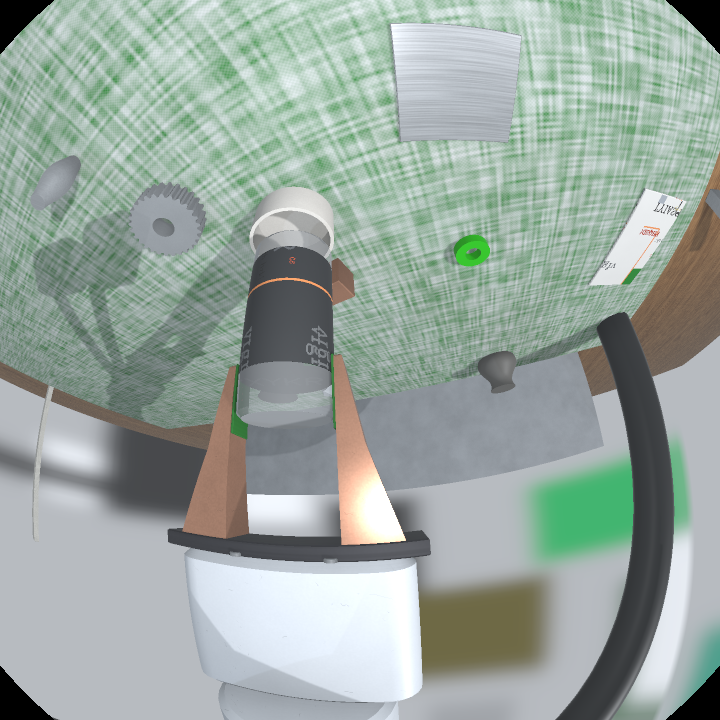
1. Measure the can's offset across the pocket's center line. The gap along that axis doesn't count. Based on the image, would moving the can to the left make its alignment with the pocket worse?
No
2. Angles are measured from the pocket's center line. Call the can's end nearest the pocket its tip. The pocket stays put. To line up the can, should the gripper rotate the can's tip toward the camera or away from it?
Rotate the tip 3° away from the camera.
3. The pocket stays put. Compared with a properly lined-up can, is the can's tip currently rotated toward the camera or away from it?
The tip is rotated 3° toward the camera.
